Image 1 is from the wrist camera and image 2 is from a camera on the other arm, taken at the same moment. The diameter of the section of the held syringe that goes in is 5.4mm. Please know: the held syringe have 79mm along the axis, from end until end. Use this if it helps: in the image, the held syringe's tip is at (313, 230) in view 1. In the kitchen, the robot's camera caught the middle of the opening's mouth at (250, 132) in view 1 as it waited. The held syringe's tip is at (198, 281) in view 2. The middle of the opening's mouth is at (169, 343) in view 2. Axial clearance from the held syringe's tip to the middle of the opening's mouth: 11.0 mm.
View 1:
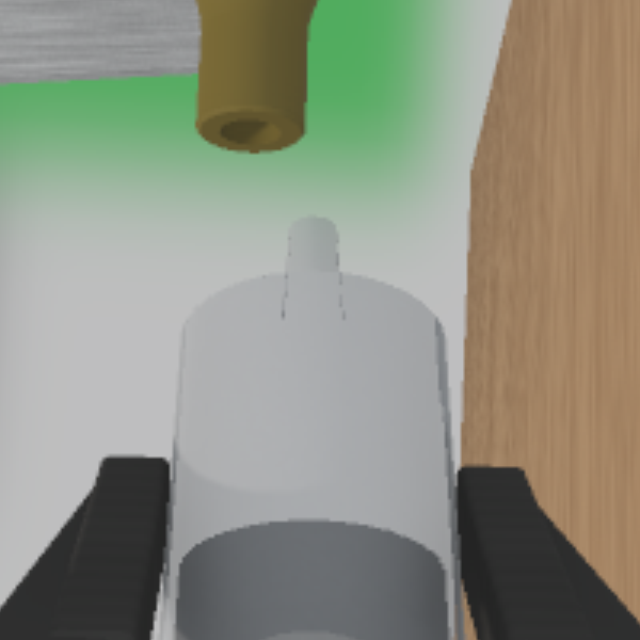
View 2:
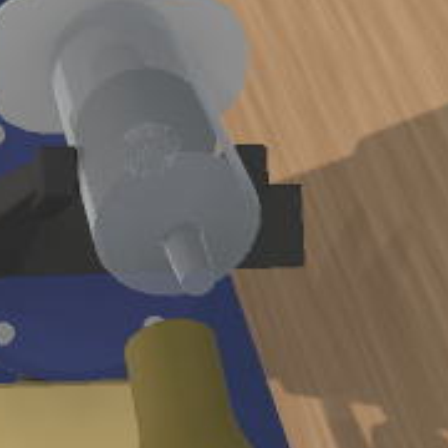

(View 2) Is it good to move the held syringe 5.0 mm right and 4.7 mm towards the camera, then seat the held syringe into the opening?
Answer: Not yet. That move goes the wrong way. Tilt the held syringe's back end 4° right and 16° towards the camera, pivoting on its leading end. Move the held syringe 5.0 mm left and 4.7 mm towards the camera. Then guide it straight in.
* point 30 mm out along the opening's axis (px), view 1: (237, 440)
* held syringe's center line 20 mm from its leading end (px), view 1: (312, 423)
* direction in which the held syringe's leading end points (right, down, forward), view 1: [0.02, -0.80, 0.60]
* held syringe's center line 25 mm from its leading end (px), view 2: (160, 179)
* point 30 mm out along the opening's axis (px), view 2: (130, 154)
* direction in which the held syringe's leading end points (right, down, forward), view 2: [0.21, 0.63, -0.75]
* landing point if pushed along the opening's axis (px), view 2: (215, 354)
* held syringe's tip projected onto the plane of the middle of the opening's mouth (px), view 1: (315, 121)
